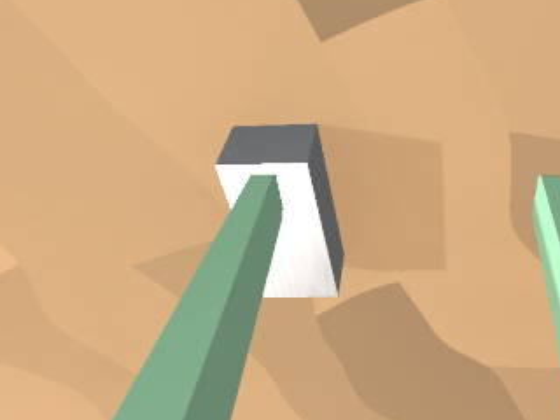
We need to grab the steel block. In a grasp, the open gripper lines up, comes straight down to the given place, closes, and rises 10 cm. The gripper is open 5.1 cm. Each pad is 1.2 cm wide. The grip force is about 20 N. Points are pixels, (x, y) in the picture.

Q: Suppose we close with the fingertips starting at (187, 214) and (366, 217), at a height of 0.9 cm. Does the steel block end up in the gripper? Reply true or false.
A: true
